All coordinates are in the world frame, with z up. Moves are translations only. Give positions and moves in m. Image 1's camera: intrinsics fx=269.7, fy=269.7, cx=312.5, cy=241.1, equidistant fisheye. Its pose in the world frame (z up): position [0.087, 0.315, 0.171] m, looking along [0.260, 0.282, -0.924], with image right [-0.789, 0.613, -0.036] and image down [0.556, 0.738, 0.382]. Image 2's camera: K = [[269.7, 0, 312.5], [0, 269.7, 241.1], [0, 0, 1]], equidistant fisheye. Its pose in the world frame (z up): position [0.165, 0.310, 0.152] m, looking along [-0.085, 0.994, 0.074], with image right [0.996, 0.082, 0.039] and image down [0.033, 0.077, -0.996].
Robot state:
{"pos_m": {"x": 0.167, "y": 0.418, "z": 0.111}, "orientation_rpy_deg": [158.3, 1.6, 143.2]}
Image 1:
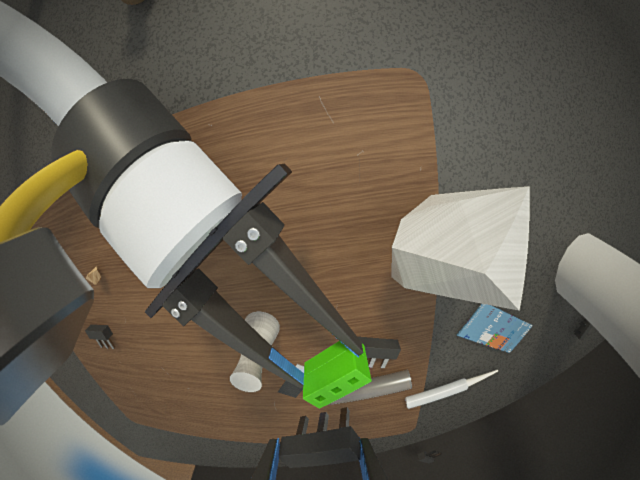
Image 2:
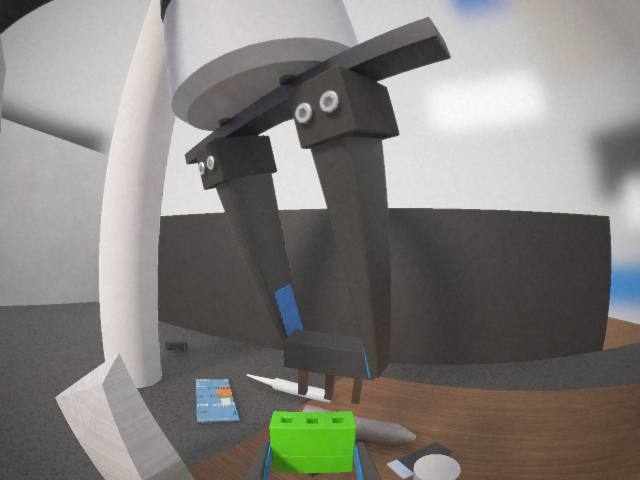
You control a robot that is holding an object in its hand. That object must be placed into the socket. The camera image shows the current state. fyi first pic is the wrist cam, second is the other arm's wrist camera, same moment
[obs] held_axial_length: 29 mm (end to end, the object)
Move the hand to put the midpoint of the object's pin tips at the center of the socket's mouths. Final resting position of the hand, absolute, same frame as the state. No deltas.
{"x": 0.160, "y": 0.420, "z": 0.097}
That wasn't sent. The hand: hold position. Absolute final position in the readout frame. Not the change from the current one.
{"x": 0.167, "y": 0.418, "z": 0.111}
